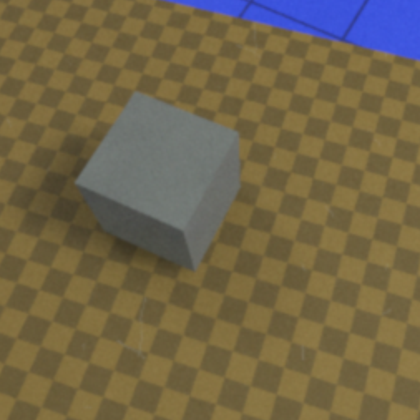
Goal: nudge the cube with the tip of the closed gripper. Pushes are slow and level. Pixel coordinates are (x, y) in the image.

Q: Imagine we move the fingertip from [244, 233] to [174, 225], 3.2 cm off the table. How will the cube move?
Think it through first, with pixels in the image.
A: In the image, it goes mostly left.
The center of mass is at [166, 185]. Projected to the push's height, it's at [163, 175].
The push's line passes below the center of mass.
Pushing left, below the center of mass, turns it clockwise.
Answer: It slides, and turns clockwise by about 25° (seen from above).
